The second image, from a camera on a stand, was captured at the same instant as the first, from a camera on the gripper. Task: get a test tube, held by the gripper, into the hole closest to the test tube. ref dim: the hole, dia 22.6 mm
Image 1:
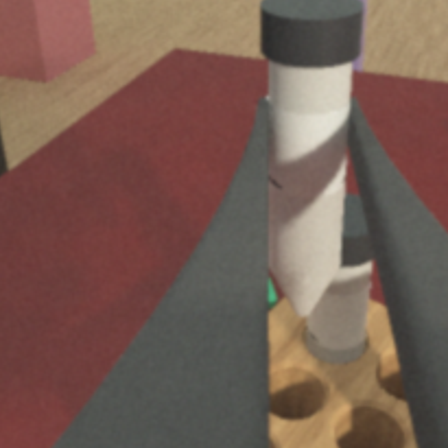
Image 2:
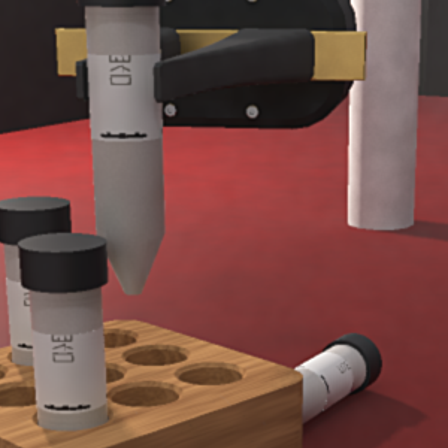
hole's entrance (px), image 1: (292, 389)
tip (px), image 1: (302, 310)
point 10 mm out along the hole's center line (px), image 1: (293, 368)
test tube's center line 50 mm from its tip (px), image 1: (306, 176)
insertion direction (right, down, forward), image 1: [0.00, 0.89, 0.45]
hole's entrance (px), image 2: (145, 393)
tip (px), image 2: (133, 292)
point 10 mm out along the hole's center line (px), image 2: (144, 365)
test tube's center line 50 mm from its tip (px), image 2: (127, 136)
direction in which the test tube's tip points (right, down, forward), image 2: [0.00, 0.94, 0.33]
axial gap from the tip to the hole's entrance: 34.7 mm
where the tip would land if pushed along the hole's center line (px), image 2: (137, 393)
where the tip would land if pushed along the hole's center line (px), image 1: (299, 387)
